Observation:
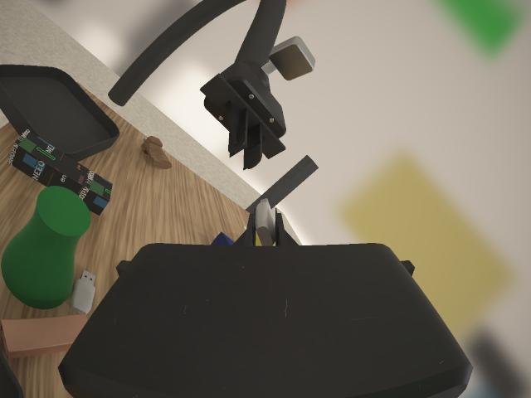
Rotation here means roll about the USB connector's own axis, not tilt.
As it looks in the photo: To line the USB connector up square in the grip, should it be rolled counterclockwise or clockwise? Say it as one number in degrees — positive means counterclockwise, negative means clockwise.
-18
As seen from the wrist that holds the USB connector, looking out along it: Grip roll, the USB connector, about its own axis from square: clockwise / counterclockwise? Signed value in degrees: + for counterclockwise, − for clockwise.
+18
